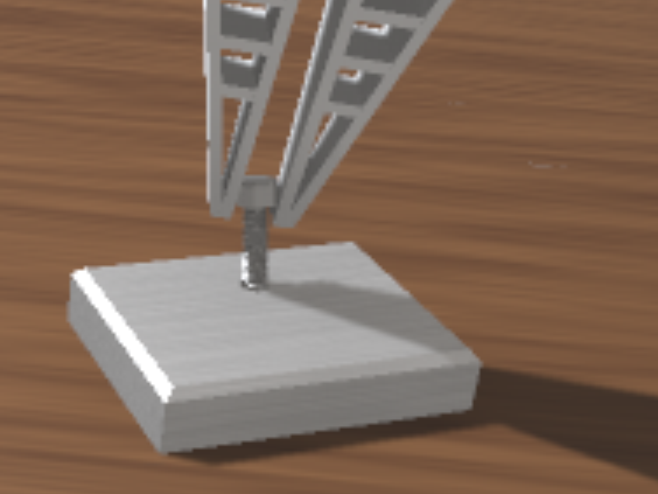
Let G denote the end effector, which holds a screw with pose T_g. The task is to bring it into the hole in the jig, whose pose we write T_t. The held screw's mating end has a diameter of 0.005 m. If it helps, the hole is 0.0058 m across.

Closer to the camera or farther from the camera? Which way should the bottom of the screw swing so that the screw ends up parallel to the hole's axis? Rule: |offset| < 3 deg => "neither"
farther
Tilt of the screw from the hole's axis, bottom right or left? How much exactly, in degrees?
7.4 deg right
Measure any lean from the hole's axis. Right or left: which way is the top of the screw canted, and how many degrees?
Left, 7.4 degrees
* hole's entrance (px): (254, 284)
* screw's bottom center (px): (254, 282)
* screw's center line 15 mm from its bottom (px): (255, 209)
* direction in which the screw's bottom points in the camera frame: [0.04, 0.95, 0.31]
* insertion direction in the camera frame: [-0.07, 0.88, 0.46]
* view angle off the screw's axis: 70.8 deg
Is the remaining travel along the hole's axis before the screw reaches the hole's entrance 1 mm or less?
yes
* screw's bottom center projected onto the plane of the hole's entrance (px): (254, 284)
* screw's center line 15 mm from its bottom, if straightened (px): (265, 214)
